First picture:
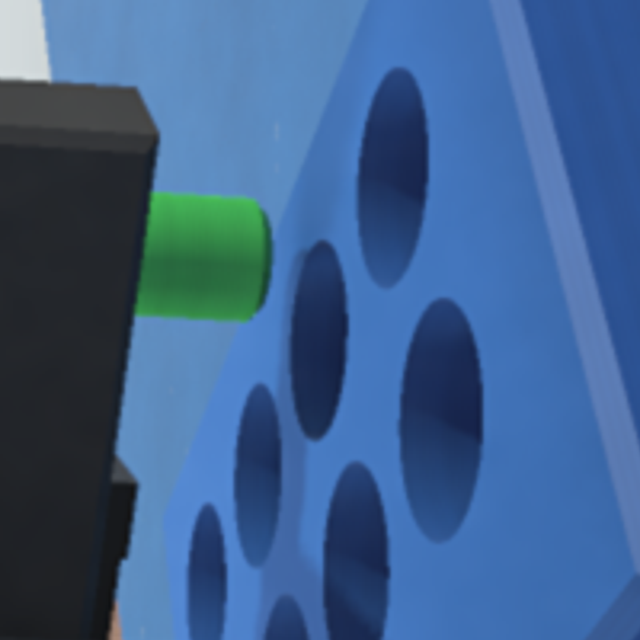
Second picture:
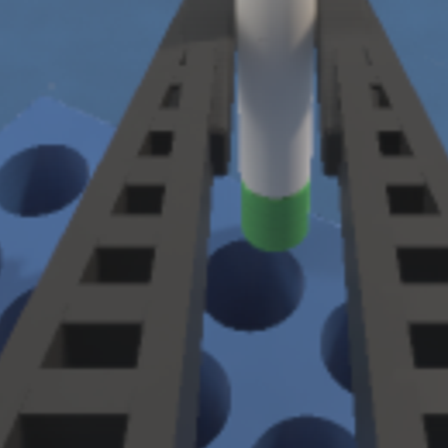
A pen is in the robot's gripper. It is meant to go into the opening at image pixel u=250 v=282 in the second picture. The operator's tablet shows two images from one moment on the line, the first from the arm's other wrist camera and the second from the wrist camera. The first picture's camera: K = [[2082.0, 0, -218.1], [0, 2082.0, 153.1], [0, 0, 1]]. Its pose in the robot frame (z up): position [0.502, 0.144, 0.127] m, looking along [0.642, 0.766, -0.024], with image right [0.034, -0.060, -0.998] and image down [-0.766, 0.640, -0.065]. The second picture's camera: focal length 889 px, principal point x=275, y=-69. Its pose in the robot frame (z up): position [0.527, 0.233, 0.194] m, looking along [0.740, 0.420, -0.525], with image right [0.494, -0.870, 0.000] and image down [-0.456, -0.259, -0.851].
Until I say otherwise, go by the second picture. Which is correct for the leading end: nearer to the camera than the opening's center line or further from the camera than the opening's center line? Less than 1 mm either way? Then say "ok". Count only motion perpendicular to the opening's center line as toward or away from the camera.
further

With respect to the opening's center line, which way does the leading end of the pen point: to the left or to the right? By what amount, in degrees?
0°

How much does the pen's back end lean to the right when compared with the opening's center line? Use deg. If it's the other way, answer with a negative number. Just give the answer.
0
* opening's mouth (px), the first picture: x=317, y=340
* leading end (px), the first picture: x=259, y=261
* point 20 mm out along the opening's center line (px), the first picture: x=70, y=325
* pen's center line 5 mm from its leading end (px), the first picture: x=199, y=257
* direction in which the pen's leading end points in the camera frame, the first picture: [1.00, 0.06, 0.03]
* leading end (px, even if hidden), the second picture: x=275, y=228
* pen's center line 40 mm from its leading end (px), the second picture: x=275, y=23
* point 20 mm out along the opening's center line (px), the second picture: x=248, y=190
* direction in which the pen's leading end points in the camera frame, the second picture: [0.00, 0.85, 0.53]
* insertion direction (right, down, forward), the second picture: [0.00, 0.85, 0.52]
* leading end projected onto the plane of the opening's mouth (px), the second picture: x=275, y=244
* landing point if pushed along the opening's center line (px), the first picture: x=304, y=263
